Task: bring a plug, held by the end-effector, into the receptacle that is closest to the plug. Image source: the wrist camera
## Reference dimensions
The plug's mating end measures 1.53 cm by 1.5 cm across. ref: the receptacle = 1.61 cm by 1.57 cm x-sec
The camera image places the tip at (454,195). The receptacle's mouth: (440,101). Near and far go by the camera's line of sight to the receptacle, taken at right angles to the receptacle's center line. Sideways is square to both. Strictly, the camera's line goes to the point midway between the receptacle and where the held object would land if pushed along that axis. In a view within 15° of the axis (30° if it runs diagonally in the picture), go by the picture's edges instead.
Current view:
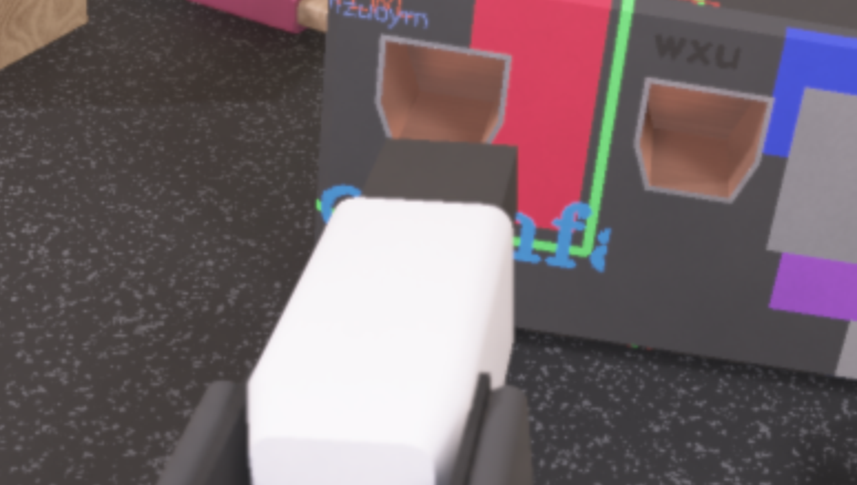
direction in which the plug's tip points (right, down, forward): [0.03, -0.43, 0.90]
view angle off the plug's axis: 33°

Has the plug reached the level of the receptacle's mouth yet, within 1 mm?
no
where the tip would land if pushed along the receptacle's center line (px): (484,106)

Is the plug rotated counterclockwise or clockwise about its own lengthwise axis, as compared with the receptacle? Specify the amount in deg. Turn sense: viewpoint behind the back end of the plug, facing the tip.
counterclockwise, 7°
